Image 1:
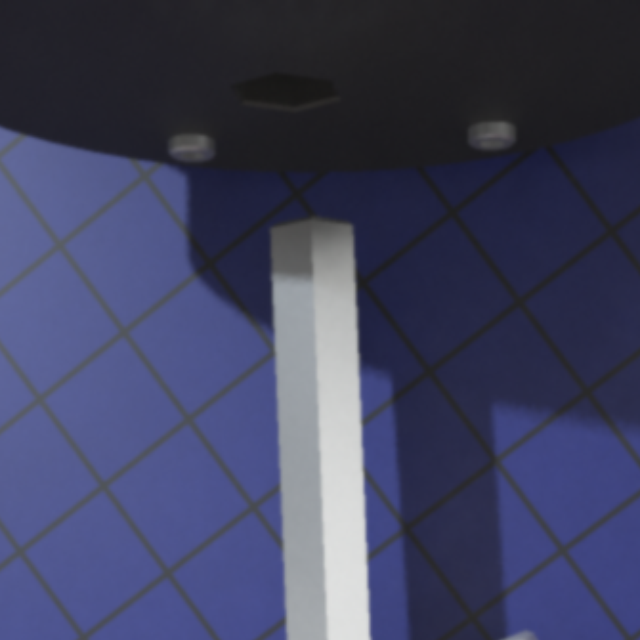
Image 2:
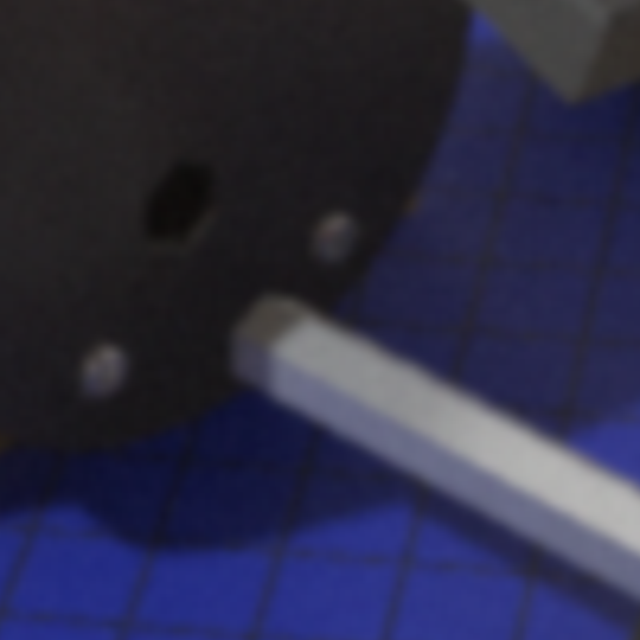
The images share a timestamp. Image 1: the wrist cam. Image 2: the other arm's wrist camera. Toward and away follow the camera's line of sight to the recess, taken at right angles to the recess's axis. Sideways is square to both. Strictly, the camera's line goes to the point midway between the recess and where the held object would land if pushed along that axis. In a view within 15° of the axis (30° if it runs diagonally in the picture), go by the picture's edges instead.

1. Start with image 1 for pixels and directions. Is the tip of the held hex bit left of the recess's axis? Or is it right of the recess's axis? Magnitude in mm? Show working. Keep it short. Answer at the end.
Leading end at (311, 227), recess at (286, 92)
Gap along the axis ≈ 8.5 mm
Pushed straight in, it lands at (311, 129)
Its miss has a component of 24.7 px right
Scale that way ≈ 11.85 px/mm
Offset = 24.7 / 11.85 = 2.1 mm
So: right, 2.1 mm
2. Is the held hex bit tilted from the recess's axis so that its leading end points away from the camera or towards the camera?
away
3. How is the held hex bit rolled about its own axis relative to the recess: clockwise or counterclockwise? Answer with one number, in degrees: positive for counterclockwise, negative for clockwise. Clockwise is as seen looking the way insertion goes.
-7
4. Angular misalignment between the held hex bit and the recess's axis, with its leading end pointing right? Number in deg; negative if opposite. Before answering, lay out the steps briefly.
Leading end at (311, 227)
30 mm back along its center line: (325, 569)
If it were straight, that would be at (314, 570)
The difference has a component of 11.3 px right
At about 11.32 px/mm, that's 11.3 / 11.32 = 1.0 mm
Its tail end leans asin(1.0 / 30) = 2° that way, so its leading end points left
So: -2
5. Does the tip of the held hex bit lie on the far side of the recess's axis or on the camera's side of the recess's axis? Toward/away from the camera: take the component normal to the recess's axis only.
far side
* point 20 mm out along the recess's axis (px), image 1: (287, 341)
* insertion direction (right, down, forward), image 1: [-0.01, -1.00, -0.05]
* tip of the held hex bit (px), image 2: (260, 335)
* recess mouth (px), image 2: (182, 205)
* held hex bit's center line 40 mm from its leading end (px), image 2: (610, 525)
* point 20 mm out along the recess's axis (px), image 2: (341, 304)
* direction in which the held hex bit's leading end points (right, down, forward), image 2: [-0.73, -0.33, 0.59]
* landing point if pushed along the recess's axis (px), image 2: (195, 293)
